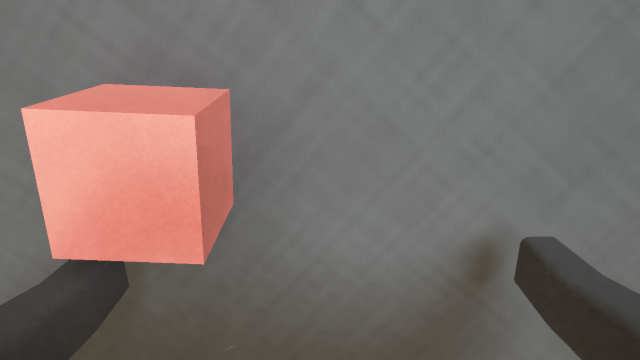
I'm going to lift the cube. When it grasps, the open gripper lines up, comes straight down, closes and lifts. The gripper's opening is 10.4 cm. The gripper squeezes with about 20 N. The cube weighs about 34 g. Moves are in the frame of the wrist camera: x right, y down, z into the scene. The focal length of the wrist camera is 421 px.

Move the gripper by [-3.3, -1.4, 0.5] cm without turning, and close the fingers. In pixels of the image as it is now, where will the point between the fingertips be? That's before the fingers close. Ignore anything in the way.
[201, 210]

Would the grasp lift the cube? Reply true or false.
true
